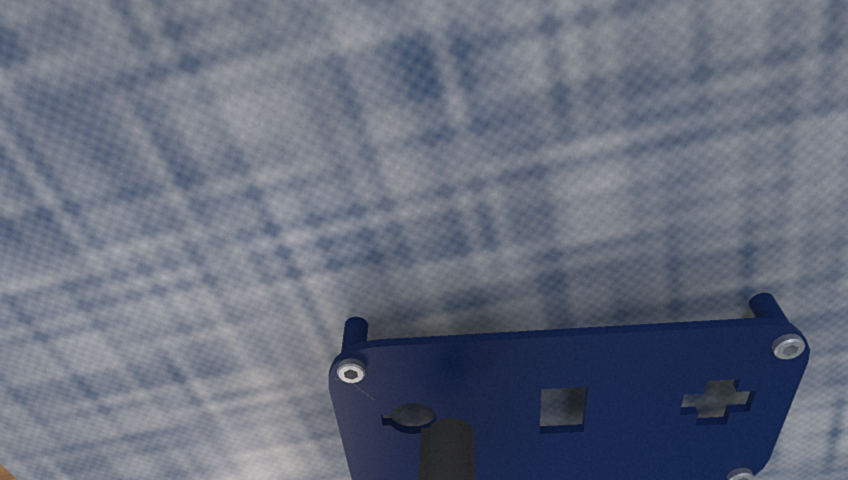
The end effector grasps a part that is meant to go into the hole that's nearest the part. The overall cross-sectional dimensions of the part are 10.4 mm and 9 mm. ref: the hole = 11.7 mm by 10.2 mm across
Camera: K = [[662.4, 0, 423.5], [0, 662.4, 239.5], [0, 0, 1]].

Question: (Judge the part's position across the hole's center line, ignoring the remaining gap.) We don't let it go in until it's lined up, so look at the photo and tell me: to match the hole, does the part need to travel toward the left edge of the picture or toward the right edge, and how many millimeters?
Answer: Toward the left edge, 7.8 mm

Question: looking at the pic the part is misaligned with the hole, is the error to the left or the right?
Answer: to the right

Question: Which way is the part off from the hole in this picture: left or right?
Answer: right

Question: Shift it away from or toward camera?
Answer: Away

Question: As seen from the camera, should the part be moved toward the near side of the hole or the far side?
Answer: far

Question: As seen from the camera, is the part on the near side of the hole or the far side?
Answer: near

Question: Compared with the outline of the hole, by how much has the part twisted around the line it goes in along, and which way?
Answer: Clockwise, 5°.

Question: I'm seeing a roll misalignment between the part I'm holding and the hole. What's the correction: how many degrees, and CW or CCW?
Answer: 5° CCW

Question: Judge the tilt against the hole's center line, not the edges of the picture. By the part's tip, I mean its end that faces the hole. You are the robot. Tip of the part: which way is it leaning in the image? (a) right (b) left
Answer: a

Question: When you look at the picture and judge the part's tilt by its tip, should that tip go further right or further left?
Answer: The tip should go further left.
